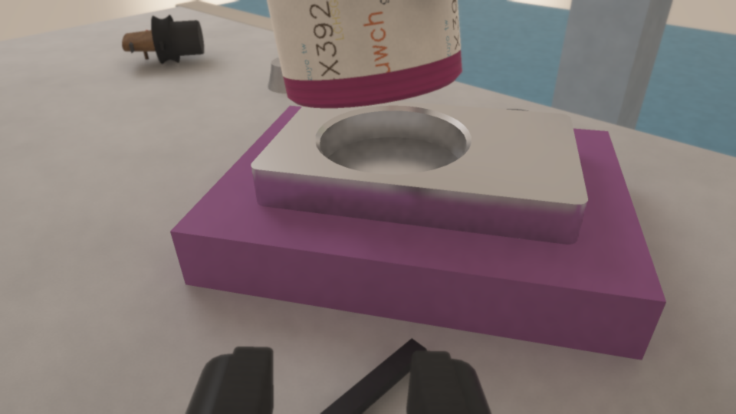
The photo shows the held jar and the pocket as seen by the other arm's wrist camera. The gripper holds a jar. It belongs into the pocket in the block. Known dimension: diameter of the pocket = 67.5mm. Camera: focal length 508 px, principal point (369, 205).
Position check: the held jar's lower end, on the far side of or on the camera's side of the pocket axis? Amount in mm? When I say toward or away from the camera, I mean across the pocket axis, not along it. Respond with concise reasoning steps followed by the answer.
Leading end at (374, 85), pocket at (392, 135)
Gap along the axis ≈ 35.0 mm
Pushed straight in, it lands at (375, 168)
Its miss has a component of 32.2 px towards the camera
Scale that way ≈ 1.06 px/mm
Offset = 32.2 / 1.06 = 30.4 mm
So: 30.4 mm to the camera's side
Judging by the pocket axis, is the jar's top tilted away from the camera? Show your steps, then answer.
If it were straight, the jar would be seen about 70° from end-on
It's seen about 79° from end-on
Its top leans 79 - 70 = 9° away from the camera, so its leading end points towards the camera
So: Yes
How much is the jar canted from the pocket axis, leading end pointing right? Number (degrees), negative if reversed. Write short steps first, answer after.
Leading end at (374, 85)
20 mm back along its center line: (366, 29)
If it were straight, that would be at (373, 30)
The difference has a component of 7.4 px left
At about 2.83 px/mm, that's 7.4 / 2.83 = 2.6 mm
Its top leans asin(2.6 / 20) = 7° that way, so its leading end points right
So: 7
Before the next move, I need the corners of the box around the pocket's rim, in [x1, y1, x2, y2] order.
[319, 107, 466, 171]
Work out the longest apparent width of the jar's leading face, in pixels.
165
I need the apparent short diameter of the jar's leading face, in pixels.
33
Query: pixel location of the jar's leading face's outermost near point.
(370, 105)
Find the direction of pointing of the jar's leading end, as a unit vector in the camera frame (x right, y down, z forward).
[0.14, 0.90, 0.41]
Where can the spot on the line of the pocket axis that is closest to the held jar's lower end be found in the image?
(393, 60)
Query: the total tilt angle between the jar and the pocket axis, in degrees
12
